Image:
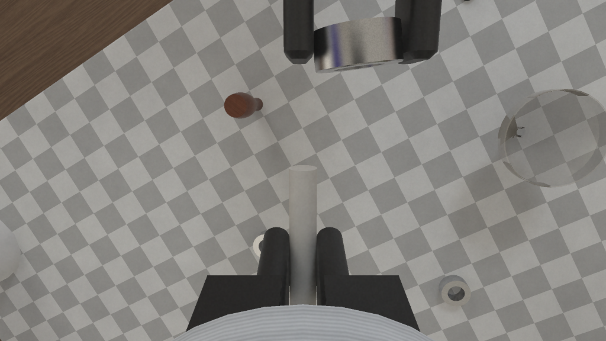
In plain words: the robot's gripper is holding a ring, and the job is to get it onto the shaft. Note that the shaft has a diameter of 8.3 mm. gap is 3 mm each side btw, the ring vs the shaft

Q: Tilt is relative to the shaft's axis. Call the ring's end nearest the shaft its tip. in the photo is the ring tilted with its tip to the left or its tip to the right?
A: right
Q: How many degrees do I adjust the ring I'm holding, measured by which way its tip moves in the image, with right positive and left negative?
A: -7°
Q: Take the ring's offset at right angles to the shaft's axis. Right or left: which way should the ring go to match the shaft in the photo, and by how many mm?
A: Left, 15.6 mm
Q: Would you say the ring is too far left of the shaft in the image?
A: No
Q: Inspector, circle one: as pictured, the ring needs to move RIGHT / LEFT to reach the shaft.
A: Left
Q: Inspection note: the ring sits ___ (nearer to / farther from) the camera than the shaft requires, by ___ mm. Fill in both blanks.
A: Farther from, 4.8 mm
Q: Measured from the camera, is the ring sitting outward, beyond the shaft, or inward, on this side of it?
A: Outward
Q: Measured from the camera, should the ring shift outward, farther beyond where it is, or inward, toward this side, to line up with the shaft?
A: Inward
